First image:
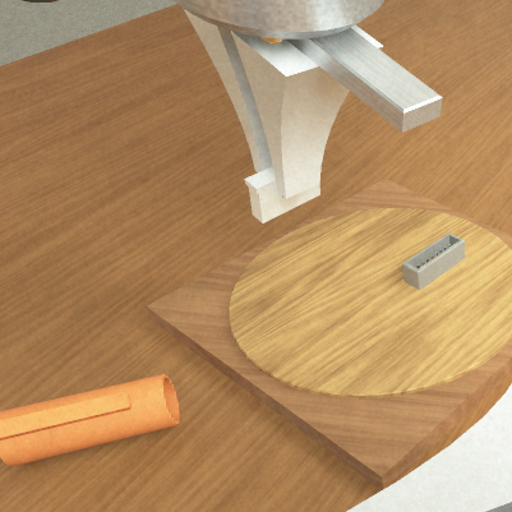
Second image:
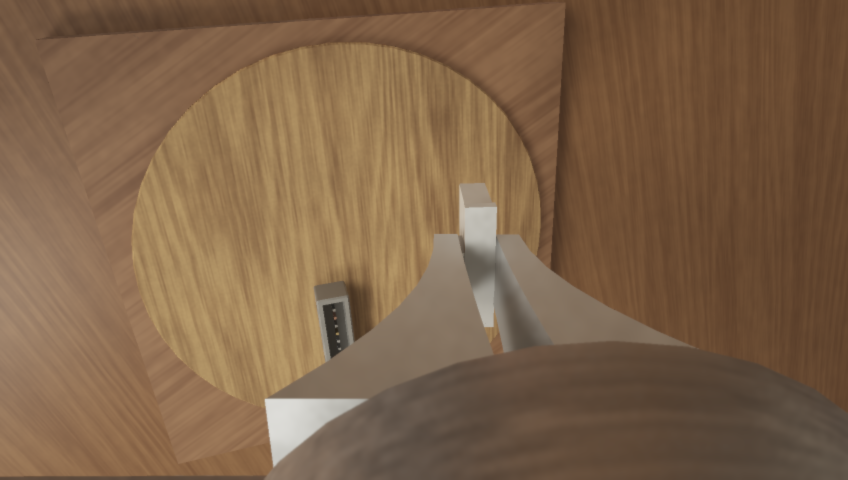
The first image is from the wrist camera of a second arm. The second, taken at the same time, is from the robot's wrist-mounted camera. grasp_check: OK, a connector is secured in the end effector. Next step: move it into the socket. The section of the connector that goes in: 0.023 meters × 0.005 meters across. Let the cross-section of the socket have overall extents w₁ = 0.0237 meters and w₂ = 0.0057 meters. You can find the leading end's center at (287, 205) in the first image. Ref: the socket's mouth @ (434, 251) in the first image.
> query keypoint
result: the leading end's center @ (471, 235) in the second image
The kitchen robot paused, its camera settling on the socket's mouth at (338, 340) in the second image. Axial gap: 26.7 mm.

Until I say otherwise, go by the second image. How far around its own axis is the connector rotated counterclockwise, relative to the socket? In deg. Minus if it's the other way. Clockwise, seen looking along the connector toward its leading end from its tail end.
-1
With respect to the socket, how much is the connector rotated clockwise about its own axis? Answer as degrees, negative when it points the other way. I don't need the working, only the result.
1
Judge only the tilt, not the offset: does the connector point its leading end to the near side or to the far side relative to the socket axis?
Far side
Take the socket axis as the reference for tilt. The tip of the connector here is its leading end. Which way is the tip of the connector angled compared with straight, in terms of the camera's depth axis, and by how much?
Away from the camera, 5°
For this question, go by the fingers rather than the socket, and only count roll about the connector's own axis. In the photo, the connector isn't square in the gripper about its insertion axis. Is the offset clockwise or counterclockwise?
Counterclockwise
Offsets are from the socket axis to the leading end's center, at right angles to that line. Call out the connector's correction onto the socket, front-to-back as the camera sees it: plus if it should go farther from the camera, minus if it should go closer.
+28 mm
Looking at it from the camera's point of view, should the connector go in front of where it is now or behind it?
behind
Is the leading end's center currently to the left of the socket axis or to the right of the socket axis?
Right
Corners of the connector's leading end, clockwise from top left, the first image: (252, 215), (310, 187), (320, 195), (262, 224)
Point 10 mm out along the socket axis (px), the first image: (432, 228)
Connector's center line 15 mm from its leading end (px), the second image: (479, 269)
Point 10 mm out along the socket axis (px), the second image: (344, 363)
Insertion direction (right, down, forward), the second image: [-0.27, -0.41, 0.87]
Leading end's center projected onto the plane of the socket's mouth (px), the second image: (434, 192)
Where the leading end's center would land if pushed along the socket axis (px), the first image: (303, 269)
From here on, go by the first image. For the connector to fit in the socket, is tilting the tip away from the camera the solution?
No
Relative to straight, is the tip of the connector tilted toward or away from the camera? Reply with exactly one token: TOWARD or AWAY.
AWAY
